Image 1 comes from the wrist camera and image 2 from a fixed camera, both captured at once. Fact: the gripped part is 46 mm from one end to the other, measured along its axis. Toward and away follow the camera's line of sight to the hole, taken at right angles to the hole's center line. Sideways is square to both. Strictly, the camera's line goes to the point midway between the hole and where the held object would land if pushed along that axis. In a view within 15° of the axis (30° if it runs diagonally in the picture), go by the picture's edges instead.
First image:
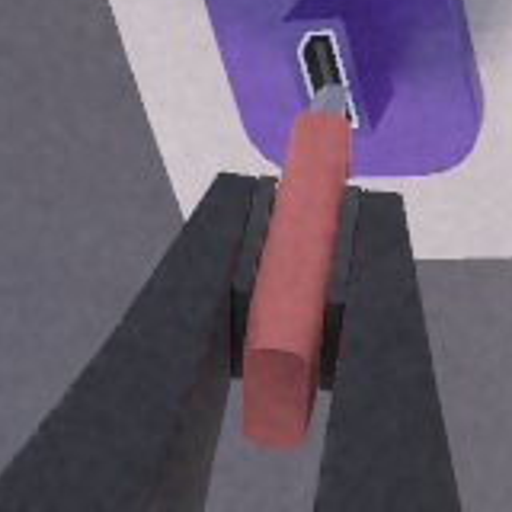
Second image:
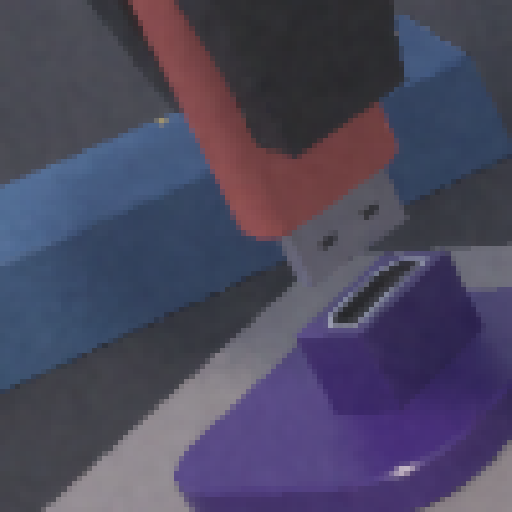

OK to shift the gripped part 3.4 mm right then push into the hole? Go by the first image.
Not yet. That move goes the wrong way. Swing the gripped part's tail end 13° left, pivoting on its tip. Roll it 19° counterclockwise, as seen from its tail end. Shift the gripped part 3.4 mm left. Then guide it straight in.
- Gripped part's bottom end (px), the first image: (328, 124)
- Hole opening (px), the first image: (326, 80)
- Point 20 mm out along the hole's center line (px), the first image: (274, 159)
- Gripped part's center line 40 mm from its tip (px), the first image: (283, 357)
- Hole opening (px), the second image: (372, 293)
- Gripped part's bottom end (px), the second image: (348, 248)
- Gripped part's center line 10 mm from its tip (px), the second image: (318, 182)
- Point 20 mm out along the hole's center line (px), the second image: (298, 148)
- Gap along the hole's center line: 7.7 mm
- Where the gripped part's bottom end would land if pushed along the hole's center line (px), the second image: (376, 303)
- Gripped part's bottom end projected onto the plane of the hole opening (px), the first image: (345, 95)
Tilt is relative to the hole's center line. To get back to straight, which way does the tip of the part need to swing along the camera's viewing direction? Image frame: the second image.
Toward the camera
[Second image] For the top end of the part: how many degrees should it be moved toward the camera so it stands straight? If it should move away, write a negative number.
-13°
